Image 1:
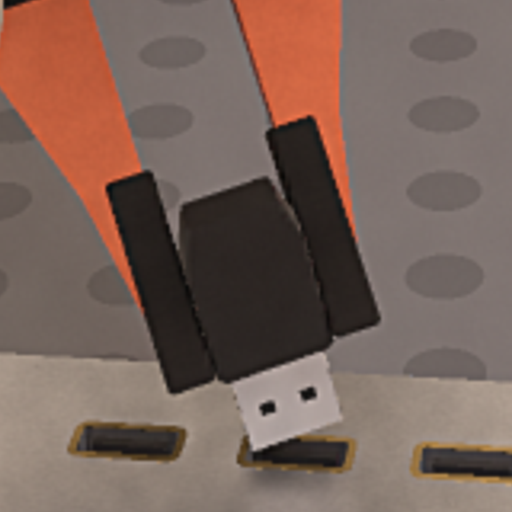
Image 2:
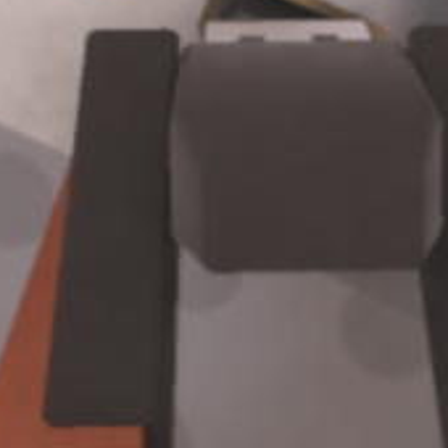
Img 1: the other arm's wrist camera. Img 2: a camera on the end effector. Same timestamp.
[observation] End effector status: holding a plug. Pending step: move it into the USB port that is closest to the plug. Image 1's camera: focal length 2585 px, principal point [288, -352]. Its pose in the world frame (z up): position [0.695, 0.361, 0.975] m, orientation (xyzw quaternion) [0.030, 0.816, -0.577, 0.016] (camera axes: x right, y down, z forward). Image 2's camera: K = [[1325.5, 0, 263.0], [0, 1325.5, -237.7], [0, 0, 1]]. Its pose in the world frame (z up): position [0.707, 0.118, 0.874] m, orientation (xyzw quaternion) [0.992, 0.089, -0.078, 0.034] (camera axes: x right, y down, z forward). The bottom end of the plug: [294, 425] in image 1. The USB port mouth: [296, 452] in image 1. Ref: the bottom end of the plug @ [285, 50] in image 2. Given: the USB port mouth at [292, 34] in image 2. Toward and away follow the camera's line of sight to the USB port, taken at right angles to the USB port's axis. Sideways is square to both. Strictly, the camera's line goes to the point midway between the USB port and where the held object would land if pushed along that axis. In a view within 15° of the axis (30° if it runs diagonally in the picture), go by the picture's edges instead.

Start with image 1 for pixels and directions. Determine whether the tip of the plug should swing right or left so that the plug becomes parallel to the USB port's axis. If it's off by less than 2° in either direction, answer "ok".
Left
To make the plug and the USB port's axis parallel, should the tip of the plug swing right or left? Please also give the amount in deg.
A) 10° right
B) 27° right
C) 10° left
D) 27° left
C
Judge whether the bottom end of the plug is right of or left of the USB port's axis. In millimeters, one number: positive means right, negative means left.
0
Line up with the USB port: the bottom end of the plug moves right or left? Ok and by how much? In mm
0 mm
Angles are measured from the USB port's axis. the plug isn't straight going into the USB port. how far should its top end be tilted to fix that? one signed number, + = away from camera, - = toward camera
+3°
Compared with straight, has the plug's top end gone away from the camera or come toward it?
Toward
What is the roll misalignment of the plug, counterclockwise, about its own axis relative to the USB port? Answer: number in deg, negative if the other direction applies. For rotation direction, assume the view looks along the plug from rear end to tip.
+23
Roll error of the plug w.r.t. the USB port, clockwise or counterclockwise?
Counterclockwise
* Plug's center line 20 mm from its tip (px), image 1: [256, 298]
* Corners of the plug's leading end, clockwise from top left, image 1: [245, 430], [336, 399], [344, 420], [252, 453]
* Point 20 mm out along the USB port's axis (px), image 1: [287, 315]
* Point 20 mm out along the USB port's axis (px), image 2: [249, 114]
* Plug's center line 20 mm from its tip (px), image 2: [298, 129]
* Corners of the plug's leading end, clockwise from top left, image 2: [206, 21], [364, 19], [364, 78], [207, 80]
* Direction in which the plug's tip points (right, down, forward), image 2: [-0.02, -0.03, 1.00]
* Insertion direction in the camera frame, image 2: [0.16, -0.05, 0.99]
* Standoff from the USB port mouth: 4 mm
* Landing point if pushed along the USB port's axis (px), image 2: [292, 37]
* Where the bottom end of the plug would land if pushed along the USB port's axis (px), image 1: [296, 450]
